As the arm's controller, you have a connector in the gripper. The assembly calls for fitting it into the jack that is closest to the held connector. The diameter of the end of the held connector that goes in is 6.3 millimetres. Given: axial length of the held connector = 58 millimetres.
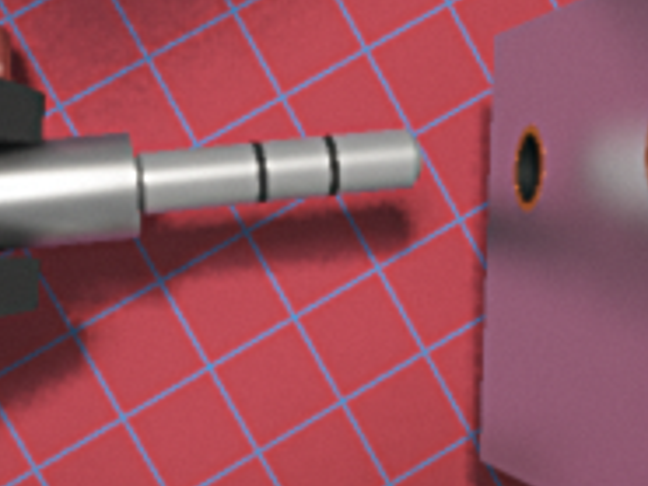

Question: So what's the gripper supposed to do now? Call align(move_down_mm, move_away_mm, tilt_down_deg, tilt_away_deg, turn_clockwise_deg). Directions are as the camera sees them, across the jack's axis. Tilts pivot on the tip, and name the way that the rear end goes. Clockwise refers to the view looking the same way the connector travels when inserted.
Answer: align(0.6, -8.1, -8, 1, 0)

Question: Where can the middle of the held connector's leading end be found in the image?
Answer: x=415, y=157

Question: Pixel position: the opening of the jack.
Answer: x=528, y=168

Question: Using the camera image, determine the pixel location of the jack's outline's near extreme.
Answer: x=541, y=169

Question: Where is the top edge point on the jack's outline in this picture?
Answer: x=530, y=133

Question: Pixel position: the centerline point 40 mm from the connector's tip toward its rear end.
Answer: x=34, y=193

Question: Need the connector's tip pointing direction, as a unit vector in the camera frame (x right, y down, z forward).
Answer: [0.98, -0.10, 0.15]

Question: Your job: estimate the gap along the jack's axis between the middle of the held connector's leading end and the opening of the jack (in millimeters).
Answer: 10 mm

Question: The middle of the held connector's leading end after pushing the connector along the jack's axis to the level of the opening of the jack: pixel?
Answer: x=502, y=161

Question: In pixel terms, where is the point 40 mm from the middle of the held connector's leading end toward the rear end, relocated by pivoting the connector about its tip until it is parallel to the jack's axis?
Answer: x=32, y=141
